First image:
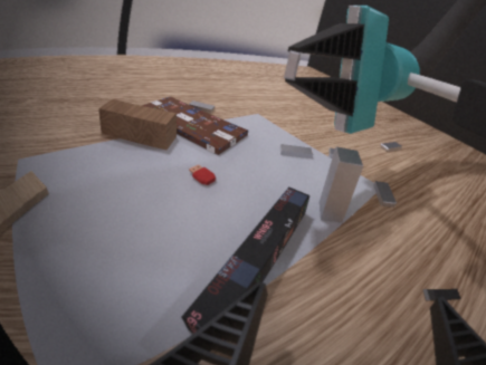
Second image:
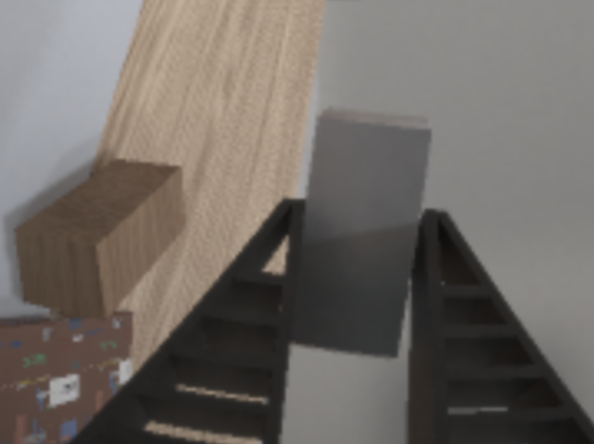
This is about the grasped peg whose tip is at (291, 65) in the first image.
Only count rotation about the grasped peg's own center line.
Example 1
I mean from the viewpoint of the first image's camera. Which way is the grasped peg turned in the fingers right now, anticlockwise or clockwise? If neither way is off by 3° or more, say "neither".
clockwise
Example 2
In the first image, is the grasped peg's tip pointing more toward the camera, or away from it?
toward
